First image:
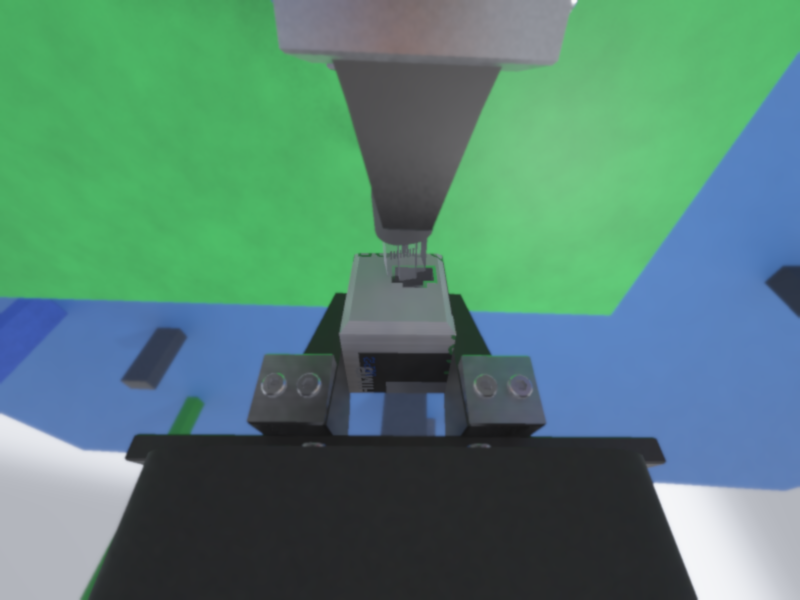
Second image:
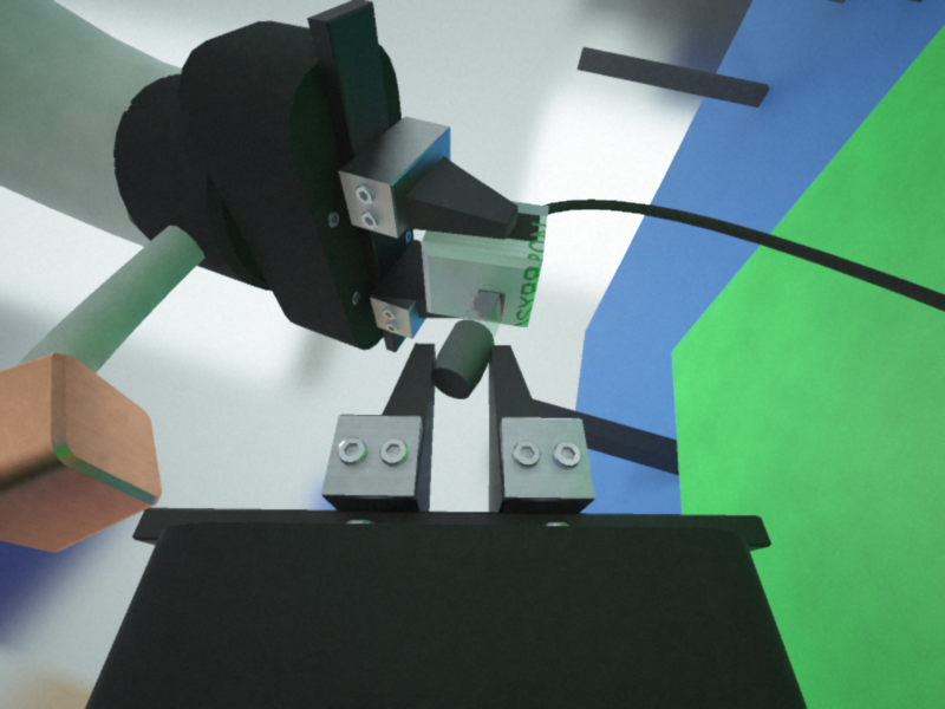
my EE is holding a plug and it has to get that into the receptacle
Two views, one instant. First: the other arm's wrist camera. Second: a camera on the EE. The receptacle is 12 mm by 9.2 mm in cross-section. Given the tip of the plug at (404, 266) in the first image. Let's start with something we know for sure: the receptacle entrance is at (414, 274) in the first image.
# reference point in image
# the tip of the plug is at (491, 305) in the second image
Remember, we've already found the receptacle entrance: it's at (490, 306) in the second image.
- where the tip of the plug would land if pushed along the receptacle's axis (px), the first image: (404, 273)
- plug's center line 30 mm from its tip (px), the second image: (455, 375)
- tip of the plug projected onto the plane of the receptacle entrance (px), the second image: (492, 300)
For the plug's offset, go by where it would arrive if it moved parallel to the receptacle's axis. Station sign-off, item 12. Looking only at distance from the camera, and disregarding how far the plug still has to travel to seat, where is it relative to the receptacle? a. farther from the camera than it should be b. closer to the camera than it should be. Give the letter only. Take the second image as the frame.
b
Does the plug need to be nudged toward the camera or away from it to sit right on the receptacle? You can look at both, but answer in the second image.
Away from it
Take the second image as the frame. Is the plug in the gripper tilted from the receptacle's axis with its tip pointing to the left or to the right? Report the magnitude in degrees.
right, 12°
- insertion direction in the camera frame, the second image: [0.17, -0.79, 0.59]
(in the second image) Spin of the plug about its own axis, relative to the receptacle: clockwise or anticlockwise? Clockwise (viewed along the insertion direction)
anticlockwise
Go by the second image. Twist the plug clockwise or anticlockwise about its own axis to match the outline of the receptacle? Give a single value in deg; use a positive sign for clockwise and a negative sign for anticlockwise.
+11
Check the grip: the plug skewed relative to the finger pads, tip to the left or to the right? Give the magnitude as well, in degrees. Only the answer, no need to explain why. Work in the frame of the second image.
right, 21°
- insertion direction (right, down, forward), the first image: [-0.01, 0.74, 0.67]
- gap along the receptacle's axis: 3 mm
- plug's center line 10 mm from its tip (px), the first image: (404, 242)
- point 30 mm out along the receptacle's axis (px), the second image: (475, 380)
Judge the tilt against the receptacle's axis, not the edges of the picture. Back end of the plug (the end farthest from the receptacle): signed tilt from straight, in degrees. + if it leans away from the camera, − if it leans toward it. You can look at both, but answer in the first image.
-12°
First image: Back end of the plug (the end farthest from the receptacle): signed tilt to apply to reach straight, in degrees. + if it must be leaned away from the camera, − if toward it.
12°
